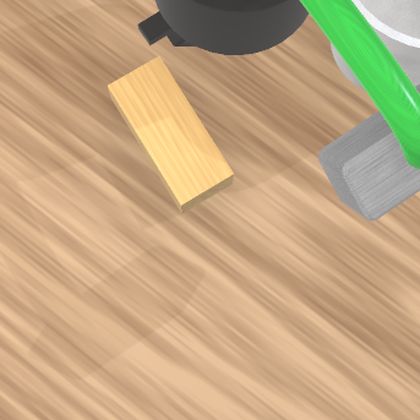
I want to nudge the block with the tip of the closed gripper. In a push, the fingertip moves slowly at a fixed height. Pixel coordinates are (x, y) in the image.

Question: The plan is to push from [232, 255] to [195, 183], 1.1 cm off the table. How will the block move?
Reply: It slides along with almost no turn.
